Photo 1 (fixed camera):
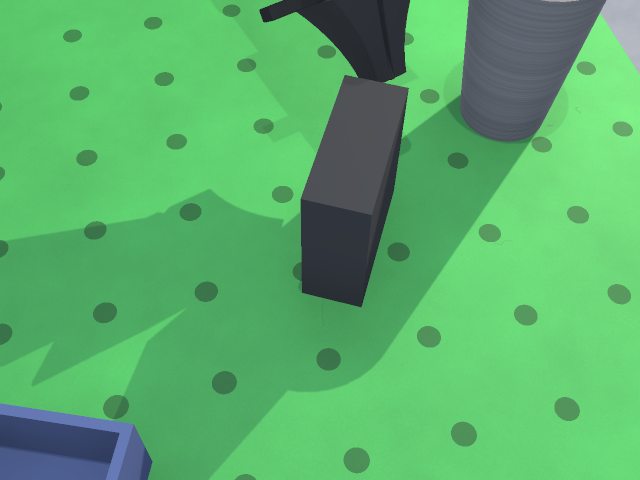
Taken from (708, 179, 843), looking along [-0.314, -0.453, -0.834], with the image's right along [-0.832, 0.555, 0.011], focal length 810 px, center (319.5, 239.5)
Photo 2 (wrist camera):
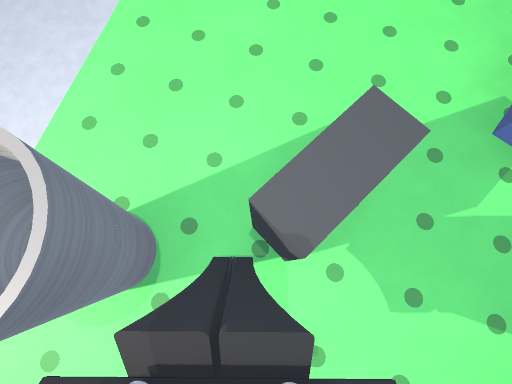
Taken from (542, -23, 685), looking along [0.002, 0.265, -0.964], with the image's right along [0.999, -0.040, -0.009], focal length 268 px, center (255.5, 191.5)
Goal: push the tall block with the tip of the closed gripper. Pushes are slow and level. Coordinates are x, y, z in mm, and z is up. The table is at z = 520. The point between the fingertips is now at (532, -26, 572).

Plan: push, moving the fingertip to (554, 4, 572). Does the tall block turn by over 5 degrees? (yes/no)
yes

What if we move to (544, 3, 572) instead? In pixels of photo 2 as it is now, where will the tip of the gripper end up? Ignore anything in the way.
(260, 203)

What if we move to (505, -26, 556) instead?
(177, 274)

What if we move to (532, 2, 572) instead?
(232, 206)

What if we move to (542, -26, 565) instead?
(257, 271)
